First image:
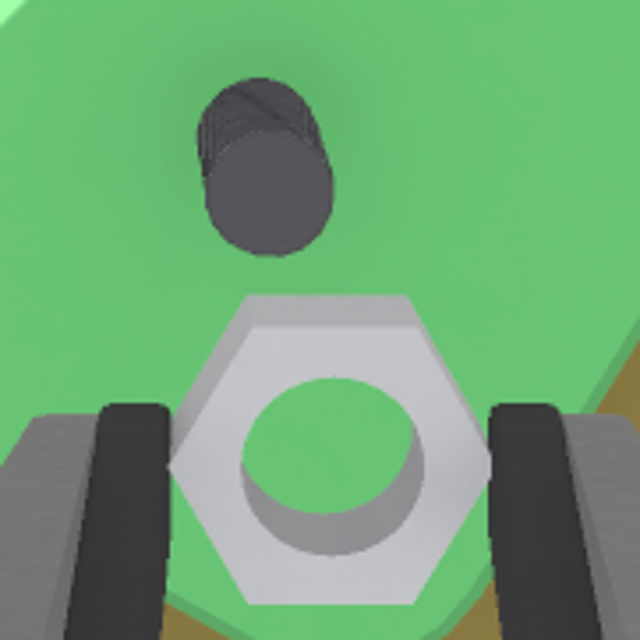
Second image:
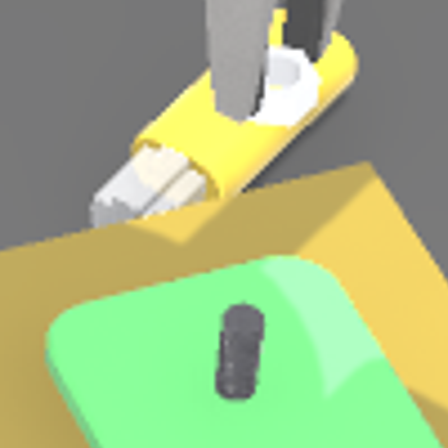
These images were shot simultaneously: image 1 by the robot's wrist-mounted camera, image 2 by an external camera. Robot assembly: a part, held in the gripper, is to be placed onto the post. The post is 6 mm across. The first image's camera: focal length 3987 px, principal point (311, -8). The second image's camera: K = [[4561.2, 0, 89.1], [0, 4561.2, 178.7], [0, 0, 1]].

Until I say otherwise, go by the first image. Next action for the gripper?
It's lined up and straight, so slide it straight on.
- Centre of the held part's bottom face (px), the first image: (324, 427)
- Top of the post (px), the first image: (270, 194)
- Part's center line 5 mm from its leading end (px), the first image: (332, 466)
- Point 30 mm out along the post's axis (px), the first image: (306, 357)
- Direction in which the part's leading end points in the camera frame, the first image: [-0.05, -0.15, 0.99]
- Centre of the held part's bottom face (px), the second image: (273, 100)
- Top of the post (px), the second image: (244, 317)
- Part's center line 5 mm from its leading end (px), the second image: (277, 72)
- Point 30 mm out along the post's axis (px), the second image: (266, 157)
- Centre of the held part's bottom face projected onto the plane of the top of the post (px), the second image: (243, 317)
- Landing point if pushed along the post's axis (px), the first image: (272, 194)
